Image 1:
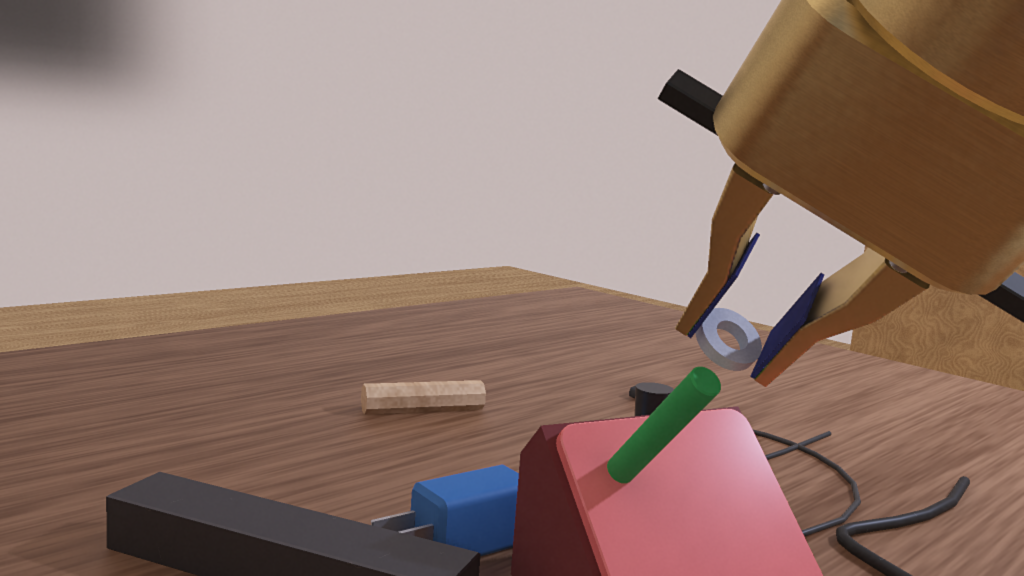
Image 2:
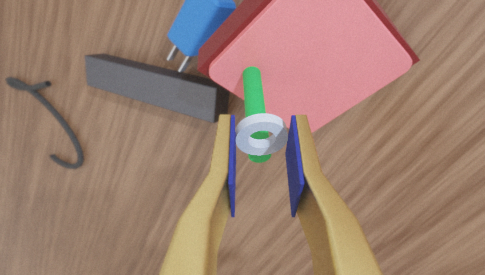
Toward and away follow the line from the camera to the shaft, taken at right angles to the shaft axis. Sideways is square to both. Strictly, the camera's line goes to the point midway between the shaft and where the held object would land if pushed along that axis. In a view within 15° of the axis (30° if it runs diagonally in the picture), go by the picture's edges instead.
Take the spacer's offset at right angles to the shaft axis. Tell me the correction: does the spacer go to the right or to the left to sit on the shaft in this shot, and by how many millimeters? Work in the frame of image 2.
To the left, 2 millimeters

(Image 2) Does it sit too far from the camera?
No.

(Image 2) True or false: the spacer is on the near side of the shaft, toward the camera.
True

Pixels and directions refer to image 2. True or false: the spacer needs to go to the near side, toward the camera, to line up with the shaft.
False
